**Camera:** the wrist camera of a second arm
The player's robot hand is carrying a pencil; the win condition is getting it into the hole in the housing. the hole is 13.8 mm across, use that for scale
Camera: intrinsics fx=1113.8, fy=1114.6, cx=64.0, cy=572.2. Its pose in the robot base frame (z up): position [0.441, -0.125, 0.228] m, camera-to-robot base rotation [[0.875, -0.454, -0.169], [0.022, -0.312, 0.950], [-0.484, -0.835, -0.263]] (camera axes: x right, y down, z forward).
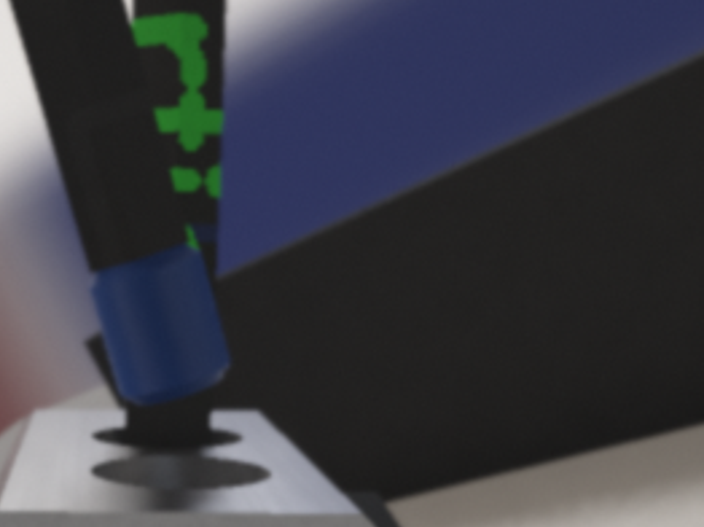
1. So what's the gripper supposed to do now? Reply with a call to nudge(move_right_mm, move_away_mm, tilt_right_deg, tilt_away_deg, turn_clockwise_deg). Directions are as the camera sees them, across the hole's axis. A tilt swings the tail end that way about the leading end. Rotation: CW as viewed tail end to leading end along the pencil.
nudge(0.4, -2.0, 17, 4, 0)
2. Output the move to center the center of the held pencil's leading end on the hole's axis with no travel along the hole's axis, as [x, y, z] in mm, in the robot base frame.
[0.2, -2.0, 0.0]
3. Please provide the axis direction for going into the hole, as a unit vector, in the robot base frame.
[-0.48, -0.04, -0.87]
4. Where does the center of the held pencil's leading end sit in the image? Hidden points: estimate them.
(178, 390)
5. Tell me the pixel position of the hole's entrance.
(180, 471)
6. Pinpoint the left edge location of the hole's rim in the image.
(90, 469)
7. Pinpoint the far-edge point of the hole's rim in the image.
(180, 455)
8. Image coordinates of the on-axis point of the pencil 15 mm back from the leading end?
(122, 192)
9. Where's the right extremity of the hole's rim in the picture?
(271, 473)
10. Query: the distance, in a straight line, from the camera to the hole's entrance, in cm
8.6 cm
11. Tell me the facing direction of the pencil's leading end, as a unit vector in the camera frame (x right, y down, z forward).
[0.30, 0.91, 0.29]
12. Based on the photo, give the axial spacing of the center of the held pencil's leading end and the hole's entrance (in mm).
5.9
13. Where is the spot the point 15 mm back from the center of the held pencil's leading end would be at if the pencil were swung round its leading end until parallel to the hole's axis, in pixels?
(184, 182)
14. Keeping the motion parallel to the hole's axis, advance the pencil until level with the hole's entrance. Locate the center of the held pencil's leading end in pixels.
(175, 466)
